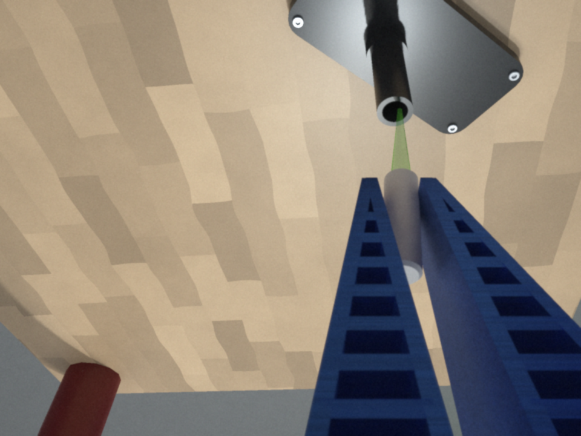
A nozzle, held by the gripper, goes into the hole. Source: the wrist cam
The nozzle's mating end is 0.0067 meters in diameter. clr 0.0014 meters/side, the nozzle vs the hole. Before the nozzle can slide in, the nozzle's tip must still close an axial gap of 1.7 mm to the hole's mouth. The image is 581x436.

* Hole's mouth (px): x=395, y=111
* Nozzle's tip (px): x=399, y=109
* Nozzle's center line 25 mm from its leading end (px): x=400, y=154
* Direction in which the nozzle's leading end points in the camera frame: [0.13, -0.72, 0.68]
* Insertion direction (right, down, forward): [0.05, -0.73, 0.69]
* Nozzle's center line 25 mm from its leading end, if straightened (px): x=406, y=154
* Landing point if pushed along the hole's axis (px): x=399, y=106
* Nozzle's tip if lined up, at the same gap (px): x=395, y=114
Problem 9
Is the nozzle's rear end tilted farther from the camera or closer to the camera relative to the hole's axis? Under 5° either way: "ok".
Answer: ok
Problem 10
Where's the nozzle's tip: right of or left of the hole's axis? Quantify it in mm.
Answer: 1.8 mm right
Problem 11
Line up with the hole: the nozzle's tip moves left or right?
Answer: Left
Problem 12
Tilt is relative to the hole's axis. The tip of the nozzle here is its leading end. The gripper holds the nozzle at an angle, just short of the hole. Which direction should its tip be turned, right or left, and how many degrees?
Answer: Left, 4 degrees
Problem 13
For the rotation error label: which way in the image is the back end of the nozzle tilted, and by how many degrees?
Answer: Left, 4°
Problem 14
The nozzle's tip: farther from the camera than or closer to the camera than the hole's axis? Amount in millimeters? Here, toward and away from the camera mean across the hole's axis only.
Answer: 1.8 mm closer
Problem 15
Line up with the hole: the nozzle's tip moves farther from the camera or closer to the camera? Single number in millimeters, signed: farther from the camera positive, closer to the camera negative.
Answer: 1.8
